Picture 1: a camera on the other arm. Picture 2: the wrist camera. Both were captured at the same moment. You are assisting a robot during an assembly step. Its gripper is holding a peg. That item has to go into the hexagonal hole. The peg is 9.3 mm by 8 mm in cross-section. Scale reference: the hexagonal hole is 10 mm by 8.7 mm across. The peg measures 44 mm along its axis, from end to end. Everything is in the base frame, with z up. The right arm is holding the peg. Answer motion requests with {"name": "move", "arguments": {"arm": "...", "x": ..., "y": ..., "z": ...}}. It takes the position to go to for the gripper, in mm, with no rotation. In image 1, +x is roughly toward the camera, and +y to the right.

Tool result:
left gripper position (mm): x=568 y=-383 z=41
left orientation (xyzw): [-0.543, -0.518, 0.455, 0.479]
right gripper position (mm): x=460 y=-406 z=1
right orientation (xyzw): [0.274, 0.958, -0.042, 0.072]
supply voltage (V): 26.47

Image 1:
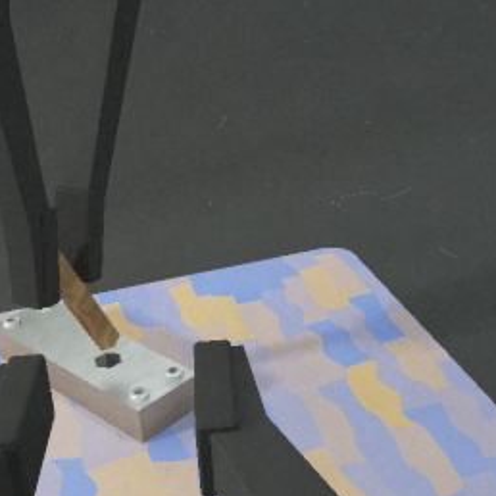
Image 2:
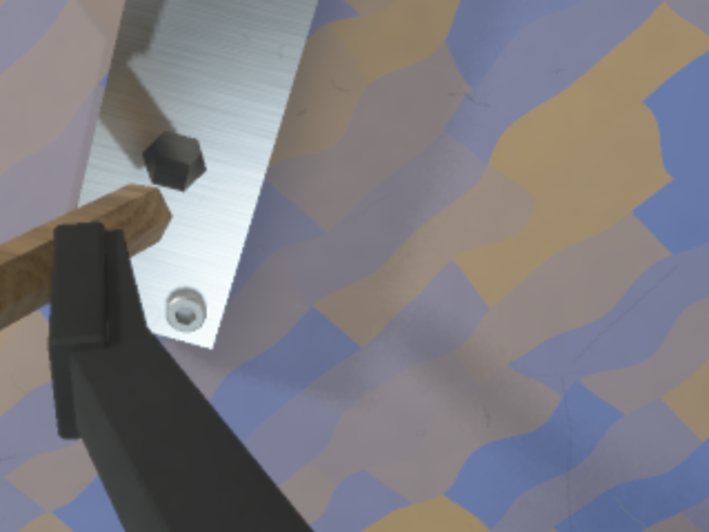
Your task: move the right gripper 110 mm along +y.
{"name": "move", "arguments": {"arm": "right", "x": 460, "y": -296, "z": 1}}
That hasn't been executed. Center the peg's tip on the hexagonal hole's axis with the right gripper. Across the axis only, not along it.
{"name": "move", "arguments": {"arm": "right", "x": 455, "y": -407, "z": 1}}
